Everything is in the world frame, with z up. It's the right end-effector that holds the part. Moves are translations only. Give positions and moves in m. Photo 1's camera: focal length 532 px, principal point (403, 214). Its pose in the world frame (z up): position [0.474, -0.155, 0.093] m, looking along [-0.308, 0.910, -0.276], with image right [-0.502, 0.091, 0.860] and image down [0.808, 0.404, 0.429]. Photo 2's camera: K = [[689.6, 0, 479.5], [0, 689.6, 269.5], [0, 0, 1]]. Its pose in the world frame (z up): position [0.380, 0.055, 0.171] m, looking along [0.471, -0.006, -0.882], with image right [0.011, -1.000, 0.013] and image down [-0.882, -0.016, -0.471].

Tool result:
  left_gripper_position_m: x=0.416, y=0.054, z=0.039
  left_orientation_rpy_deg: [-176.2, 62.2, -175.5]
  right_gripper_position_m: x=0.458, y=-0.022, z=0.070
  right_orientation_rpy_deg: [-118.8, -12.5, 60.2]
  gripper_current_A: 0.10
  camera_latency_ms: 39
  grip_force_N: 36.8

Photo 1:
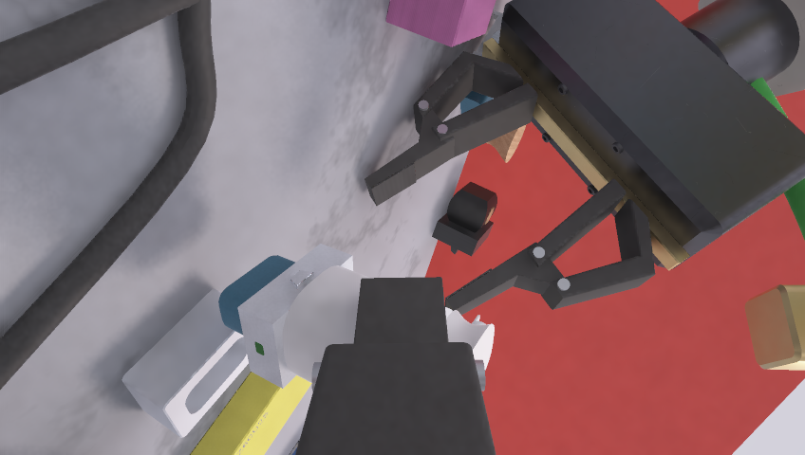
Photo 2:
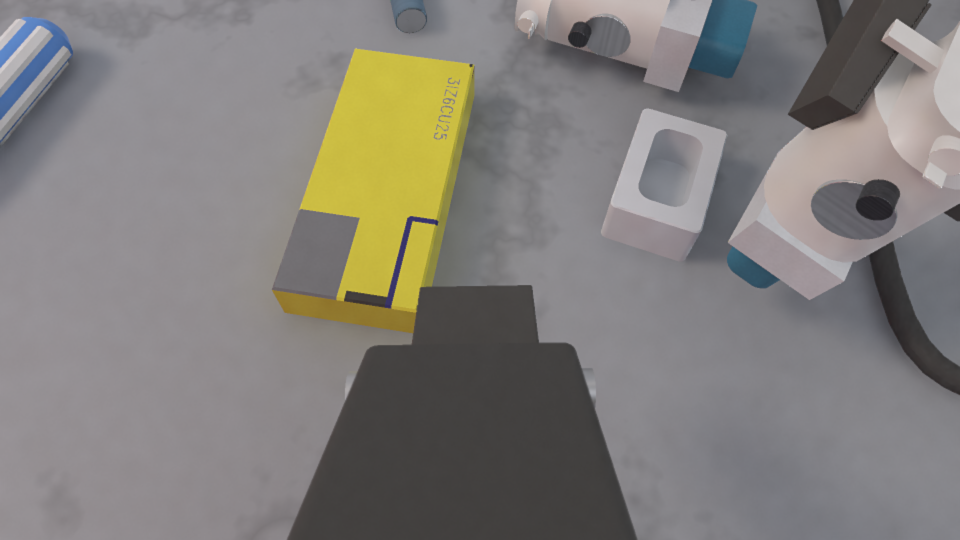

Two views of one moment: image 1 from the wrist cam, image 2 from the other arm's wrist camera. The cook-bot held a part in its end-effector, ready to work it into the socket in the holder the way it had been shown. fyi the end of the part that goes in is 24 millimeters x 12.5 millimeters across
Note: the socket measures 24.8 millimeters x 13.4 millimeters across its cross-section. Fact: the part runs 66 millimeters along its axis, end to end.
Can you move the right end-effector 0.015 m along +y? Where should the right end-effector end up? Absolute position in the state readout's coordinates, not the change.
x=0.458, y=-0.007, z=0.070
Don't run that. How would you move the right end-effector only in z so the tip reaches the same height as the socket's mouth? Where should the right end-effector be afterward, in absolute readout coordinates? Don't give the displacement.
x=0.458, y=-0.022, z=0.068
